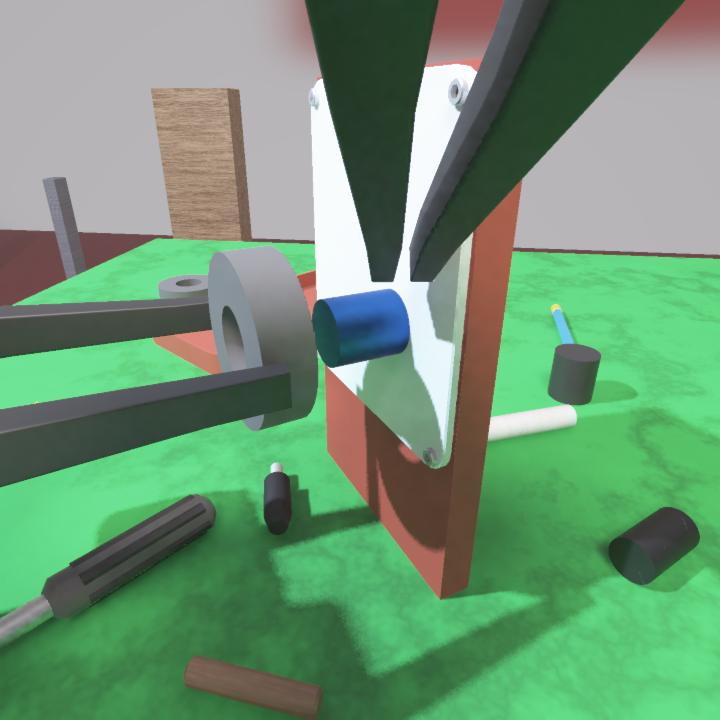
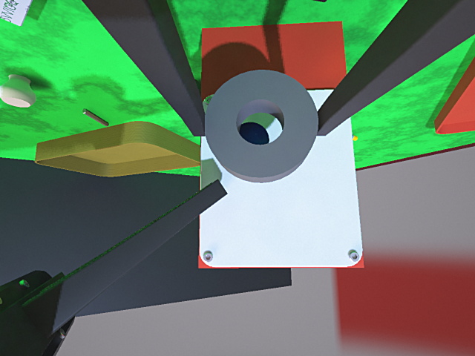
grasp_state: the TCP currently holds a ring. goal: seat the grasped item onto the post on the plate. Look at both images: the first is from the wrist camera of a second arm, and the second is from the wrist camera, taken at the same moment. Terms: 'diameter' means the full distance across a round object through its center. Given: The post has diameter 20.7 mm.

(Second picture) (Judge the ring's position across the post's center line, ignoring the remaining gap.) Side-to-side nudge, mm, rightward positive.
-5 mm
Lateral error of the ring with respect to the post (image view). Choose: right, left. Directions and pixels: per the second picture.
Right
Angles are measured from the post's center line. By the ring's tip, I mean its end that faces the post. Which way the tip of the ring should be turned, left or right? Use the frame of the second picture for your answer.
It should be turned to the left.
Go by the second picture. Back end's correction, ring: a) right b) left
a
